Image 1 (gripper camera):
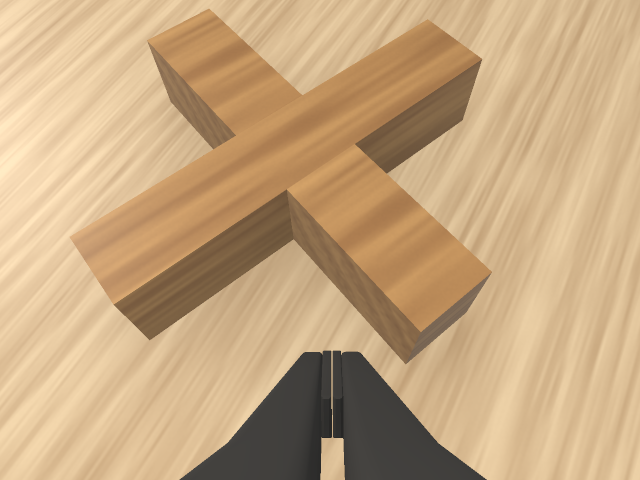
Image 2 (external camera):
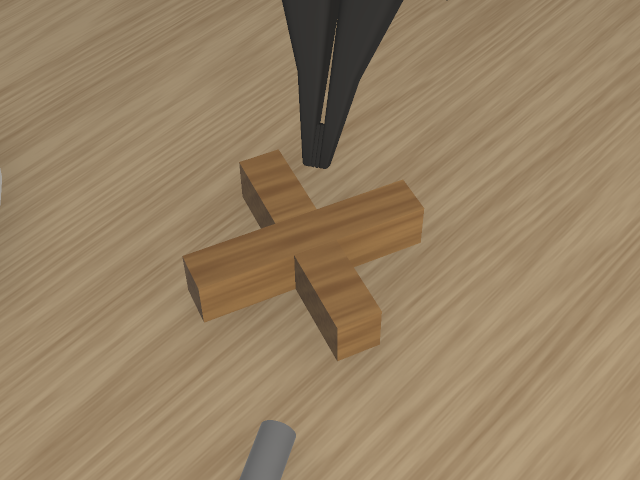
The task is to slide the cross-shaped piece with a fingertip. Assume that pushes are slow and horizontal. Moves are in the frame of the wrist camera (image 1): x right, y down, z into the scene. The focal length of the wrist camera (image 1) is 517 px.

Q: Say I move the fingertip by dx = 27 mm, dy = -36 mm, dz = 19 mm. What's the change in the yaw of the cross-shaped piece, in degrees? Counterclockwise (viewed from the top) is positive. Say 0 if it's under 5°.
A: 28
